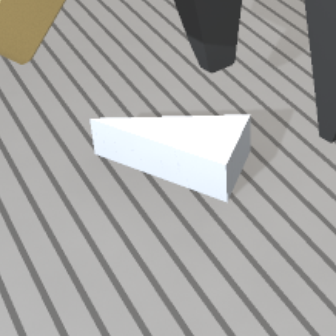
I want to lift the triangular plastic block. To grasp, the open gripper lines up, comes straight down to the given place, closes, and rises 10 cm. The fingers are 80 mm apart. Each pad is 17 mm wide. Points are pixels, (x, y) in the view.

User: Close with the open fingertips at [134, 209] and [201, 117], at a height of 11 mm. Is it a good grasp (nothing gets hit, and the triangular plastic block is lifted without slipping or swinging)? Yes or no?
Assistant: Yes
